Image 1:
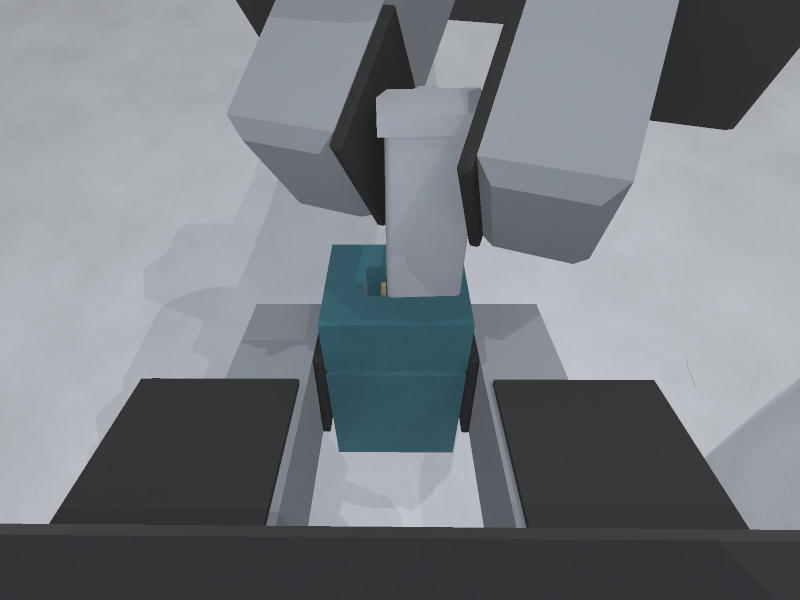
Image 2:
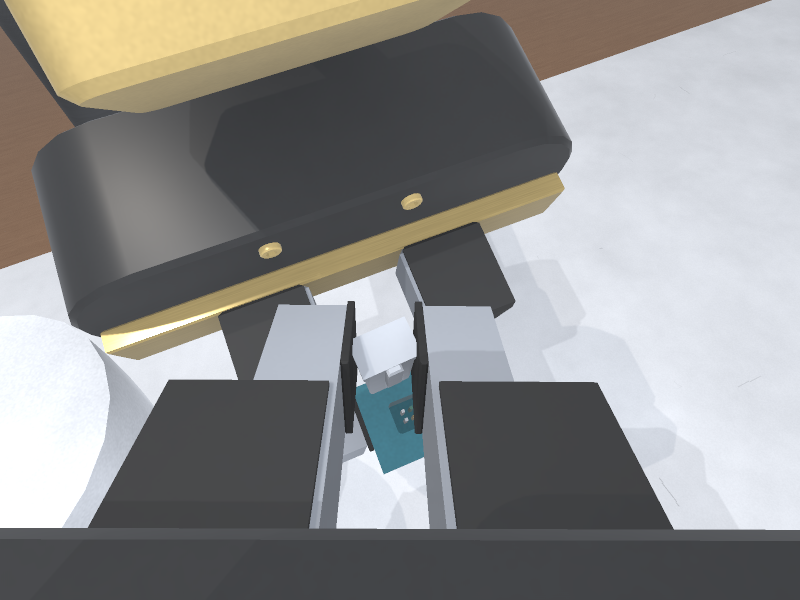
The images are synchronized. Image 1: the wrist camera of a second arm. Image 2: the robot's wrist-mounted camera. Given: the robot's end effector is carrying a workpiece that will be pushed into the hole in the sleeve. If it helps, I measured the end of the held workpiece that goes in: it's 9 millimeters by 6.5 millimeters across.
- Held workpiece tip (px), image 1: [421, 281]
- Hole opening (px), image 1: [396, 280]
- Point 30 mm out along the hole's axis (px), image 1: [396, 70]
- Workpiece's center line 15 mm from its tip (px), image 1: [427, 172]
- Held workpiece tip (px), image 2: [384, 372]
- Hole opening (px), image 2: [413, 411]
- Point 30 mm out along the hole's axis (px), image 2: [425, 392]
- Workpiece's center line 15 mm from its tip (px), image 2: [384, 356]
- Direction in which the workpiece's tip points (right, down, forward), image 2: [-0.01, 0.33, 0.94]
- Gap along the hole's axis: 7.6 mm
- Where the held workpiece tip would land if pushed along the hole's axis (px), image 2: [384, 378]
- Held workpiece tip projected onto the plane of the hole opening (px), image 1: [419, 323]
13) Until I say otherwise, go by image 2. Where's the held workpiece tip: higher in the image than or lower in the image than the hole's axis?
Higher
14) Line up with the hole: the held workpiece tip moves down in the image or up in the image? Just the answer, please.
Down
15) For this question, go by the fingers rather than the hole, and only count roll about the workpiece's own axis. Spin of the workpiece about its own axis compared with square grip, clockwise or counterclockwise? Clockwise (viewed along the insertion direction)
Counterclockwise
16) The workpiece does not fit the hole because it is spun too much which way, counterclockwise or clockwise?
counterclockwise
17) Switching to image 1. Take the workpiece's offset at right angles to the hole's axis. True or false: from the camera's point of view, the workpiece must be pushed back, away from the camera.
True
